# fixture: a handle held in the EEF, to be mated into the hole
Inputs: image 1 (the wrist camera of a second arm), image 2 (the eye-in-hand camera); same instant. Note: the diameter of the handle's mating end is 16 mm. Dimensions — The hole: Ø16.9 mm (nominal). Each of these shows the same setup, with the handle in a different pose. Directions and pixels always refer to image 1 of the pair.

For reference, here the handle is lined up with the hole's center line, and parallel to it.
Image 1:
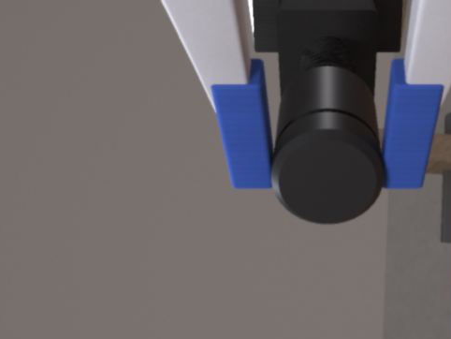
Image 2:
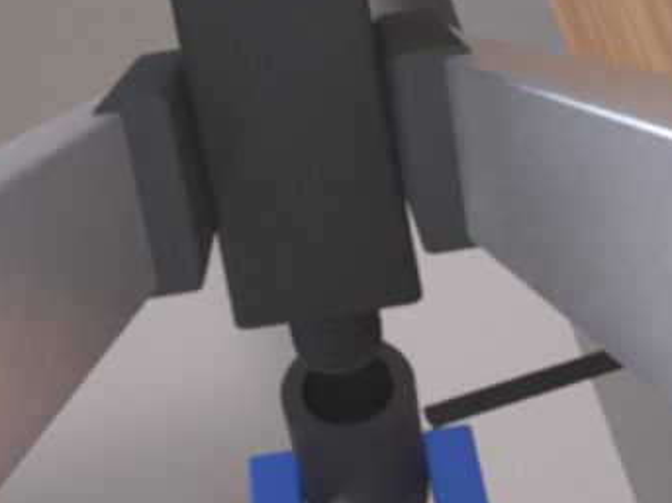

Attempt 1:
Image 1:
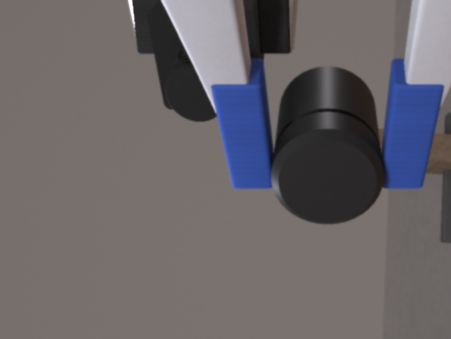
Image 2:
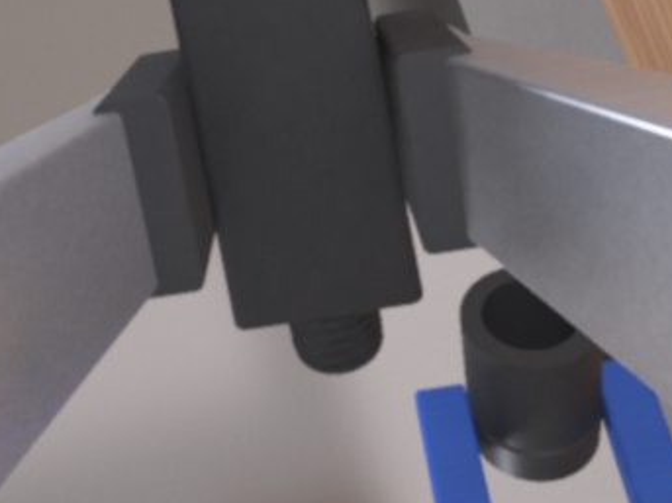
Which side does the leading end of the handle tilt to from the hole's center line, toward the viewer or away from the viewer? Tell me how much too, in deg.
0°
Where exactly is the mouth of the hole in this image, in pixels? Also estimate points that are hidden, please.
(327, 113)
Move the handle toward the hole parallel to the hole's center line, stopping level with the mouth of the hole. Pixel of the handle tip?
(193, 101)
